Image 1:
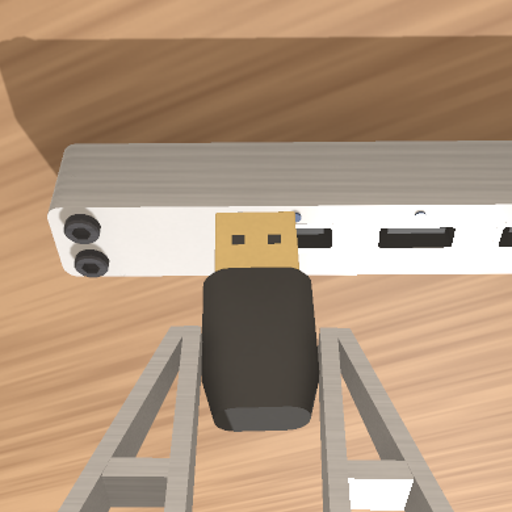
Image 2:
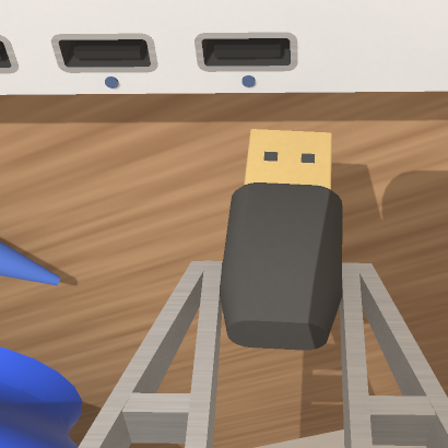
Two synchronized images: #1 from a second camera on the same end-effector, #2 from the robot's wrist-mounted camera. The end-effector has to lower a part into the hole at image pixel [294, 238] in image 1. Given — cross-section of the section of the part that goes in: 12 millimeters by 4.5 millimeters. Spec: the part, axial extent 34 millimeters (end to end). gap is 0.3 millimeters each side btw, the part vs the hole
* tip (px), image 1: [255, 221]
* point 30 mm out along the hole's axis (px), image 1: [298, 393]
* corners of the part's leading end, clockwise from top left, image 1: [215, 211], [295, 210], [293, 230], [216, 231]
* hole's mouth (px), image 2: [246, 52]
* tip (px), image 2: [291, 140]
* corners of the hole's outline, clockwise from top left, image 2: [201, 38], [290, 37], [290, 65], [204, 66]
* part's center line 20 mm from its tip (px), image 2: [283, 246]
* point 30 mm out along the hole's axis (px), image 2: [236, 213]
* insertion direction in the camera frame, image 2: [0.00, -0.74, 0.68]
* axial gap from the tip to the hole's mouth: 6.7 mm
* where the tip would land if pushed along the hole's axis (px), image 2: [291, 109]
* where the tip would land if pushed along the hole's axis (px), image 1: [255, 190]

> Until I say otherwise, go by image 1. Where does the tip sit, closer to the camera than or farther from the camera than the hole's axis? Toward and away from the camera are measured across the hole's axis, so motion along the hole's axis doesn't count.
closer

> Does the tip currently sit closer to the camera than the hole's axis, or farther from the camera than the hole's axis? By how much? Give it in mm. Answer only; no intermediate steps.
11.3 mm closer

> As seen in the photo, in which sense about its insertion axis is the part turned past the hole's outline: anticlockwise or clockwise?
clockwise

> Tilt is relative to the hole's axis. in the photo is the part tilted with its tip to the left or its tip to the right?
left

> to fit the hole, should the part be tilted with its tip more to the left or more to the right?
right

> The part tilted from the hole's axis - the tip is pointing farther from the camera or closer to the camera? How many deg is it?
1° closer
